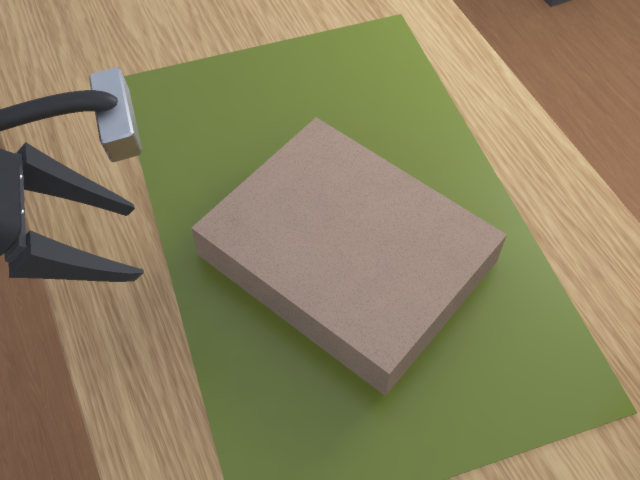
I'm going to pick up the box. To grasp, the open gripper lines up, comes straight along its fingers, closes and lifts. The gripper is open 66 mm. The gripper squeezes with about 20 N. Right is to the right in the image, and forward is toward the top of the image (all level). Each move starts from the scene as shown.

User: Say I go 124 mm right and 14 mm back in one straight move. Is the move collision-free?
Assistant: No

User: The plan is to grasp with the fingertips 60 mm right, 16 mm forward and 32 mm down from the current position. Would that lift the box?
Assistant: No.

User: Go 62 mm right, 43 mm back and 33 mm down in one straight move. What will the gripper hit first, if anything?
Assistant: Nothing

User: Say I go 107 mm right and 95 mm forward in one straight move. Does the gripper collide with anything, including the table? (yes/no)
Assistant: yes
